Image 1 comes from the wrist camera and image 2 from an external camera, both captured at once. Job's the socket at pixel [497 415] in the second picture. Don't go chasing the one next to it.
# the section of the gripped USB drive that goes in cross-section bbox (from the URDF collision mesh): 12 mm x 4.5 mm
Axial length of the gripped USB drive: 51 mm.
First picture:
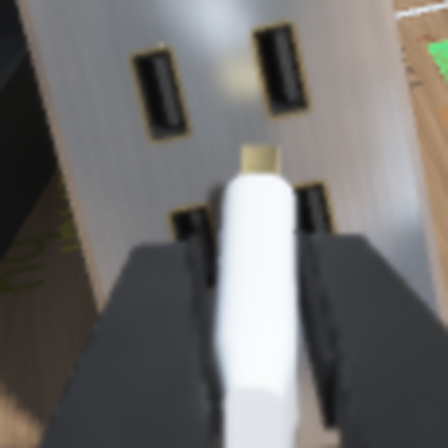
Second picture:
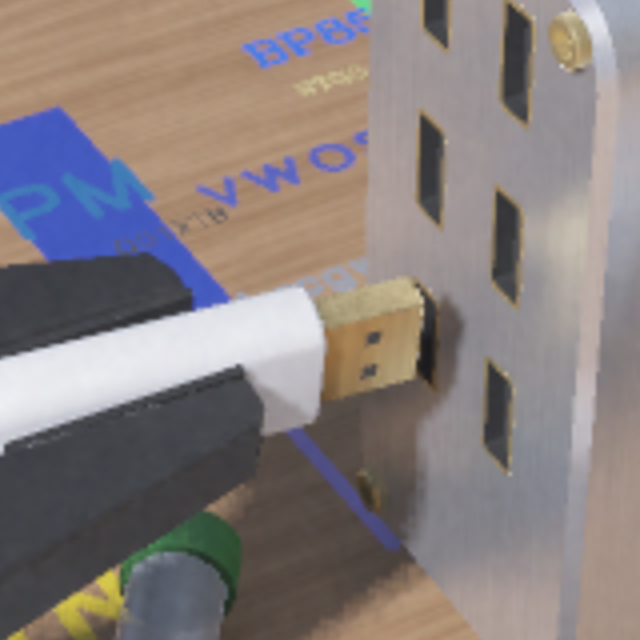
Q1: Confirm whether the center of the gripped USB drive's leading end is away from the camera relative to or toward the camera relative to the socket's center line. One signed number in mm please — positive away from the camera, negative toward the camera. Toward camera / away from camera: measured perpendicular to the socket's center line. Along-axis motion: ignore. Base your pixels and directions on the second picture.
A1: -4.2

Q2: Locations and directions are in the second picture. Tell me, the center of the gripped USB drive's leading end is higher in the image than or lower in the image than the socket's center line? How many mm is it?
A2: higher, 12.1 mm

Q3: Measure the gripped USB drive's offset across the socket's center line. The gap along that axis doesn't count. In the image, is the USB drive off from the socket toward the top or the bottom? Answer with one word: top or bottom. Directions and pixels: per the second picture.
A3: top

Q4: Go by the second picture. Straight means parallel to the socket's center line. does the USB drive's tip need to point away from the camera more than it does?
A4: yes

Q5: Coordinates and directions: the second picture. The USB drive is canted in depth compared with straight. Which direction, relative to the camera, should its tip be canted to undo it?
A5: Away from the camera

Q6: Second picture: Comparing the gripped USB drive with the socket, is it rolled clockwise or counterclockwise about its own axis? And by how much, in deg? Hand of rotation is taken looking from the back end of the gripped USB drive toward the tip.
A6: clockwise, 9°

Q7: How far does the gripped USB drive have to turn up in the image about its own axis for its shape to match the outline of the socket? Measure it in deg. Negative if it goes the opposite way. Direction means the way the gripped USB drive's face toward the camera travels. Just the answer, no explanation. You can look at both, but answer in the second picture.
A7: +9
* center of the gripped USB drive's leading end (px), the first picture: (261, 187)
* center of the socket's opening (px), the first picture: (313, 226)
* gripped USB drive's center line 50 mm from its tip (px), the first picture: (254, 427)
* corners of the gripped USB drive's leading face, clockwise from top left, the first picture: (241, 144), (278, 144), (280, 228), (244, 228)
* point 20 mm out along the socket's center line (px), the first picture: (333, 306)
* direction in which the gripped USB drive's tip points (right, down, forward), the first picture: [0.14, -0.38, 0.91]
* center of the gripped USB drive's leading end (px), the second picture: (411, 327)
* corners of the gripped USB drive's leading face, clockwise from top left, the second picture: (408, 274), (425, 303), (414, 379), (398, 350)
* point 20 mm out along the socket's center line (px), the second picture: (337, 475)
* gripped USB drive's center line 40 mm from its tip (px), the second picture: (55, 419)
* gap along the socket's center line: 8.0 mm
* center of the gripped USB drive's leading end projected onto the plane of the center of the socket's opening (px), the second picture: (475, 305)
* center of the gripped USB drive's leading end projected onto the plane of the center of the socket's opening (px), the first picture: (255, 158)
